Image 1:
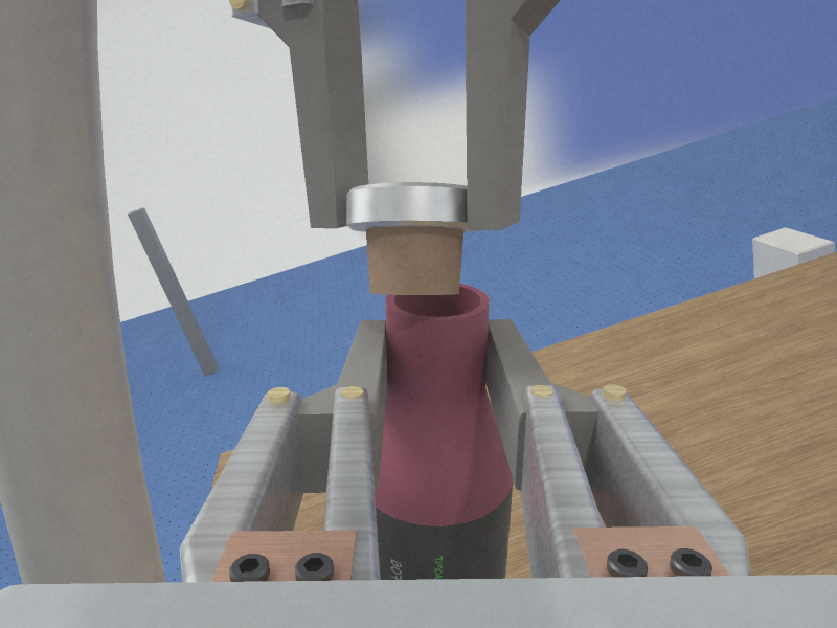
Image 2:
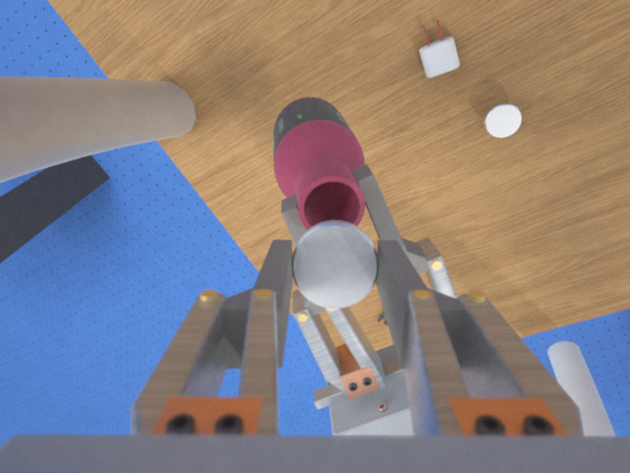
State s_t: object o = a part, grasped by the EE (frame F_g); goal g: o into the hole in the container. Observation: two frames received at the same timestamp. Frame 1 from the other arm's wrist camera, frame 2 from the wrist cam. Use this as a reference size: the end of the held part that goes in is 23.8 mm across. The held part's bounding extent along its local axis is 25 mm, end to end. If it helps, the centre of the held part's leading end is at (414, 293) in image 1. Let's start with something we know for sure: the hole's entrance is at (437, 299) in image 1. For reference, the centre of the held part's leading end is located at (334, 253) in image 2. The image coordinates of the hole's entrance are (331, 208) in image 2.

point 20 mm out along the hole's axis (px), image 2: (338, 228)
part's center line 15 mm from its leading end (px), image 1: (414, 232)
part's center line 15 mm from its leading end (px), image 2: (334, 261)
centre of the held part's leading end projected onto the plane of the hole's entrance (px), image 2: (332, 244)
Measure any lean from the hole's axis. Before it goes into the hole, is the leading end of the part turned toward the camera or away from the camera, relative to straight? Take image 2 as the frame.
away
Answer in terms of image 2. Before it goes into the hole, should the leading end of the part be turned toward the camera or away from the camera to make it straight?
toward
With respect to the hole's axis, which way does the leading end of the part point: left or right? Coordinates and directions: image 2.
right
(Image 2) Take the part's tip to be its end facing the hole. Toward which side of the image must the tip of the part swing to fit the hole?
Left
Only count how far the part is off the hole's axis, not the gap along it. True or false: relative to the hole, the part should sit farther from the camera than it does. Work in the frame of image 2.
False
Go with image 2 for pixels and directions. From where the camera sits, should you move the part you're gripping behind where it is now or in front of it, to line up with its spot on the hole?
In front
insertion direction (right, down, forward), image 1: [0.00, 0.92, 0.40]
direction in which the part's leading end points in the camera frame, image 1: [0.00, 1.00, 0.08]
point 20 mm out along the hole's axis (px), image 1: (438, 229)
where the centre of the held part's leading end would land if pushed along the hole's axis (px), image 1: (414, 324)
